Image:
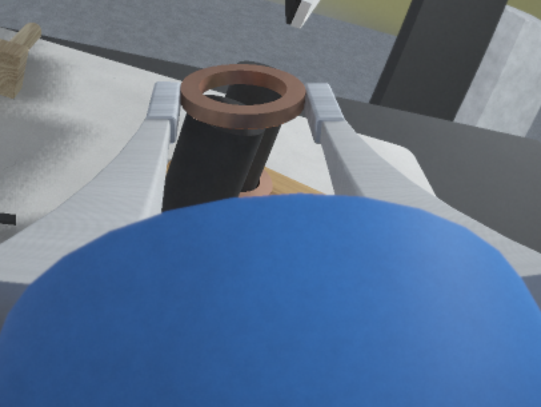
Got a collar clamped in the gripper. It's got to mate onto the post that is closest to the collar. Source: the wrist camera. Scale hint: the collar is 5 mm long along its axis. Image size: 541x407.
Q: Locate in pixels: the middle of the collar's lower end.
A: [242, 101]
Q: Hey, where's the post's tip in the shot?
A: [228, 114]
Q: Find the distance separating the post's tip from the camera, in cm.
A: 17.9 cm
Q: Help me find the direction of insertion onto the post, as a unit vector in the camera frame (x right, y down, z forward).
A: [-0.29, 0.88, 0.38]
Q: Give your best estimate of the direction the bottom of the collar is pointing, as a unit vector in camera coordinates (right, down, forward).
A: [0.00, 0.92, 0.39]
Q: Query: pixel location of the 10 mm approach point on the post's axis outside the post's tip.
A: [238, 86]
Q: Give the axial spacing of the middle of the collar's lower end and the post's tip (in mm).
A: 6
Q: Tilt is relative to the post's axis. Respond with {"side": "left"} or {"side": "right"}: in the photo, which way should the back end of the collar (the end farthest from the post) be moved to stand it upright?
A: {"side": "right"}
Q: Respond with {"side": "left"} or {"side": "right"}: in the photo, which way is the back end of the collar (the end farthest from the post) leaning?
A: {"side": "left"}
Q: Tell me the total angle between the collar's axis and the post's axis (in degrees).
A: 17
